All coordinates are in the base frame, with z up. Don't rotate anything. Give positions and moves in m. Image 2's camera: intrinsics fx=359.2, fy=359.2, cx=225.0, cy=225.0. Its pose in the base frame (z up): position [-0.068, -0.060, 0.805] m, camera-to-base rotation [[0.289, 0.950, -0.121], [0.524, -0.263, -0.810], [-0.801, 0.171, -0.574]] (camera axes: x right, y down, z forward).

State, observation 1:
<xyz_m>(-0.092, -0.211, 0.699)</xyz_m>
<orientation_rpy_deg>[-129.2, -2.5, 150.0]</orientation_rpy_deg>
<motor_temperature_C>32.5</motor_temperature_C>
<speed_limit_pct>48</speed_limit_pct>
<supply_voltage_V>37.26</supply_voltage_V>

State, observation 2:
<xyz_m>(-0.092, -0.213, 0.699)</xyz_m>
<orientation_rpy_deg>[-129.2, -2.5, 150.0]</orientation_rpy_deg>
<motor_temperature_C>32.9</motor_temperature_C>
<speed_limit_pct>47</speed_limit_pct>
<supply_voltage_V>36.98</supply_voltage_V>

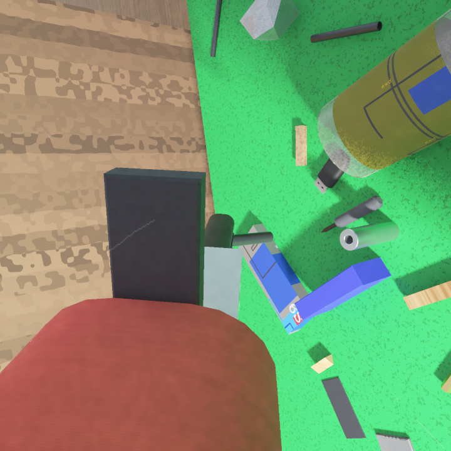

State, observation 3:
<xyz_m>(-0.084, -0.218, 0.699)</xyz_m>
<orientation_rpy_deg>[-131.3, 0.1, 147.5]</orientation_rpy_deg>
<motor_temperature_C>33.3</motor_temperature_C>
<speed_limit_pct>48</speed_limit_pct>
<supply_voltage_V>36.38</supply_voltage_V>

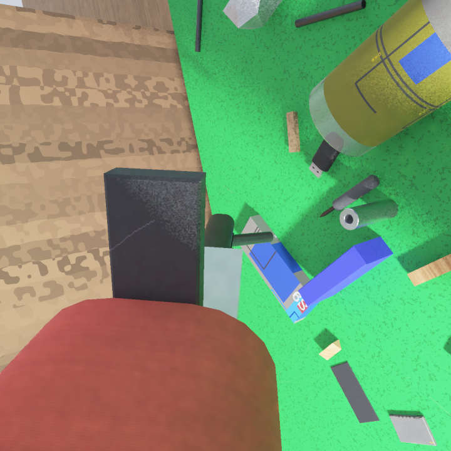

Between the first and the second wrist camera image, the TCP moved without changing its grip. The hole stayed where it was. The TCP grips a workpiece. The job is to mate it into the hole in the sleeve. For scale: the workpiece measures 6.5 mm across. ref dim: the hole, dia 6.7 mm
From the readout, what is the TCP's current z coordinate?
0.699 m

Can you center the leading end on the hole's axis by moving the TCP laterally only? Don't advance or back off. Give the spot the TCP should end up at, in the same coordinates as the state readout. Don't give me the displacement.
(-0.082, -0.216, 0.699)

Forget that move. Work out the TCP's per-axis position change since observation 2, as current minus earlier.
(0.008, -0.005, 0.000)
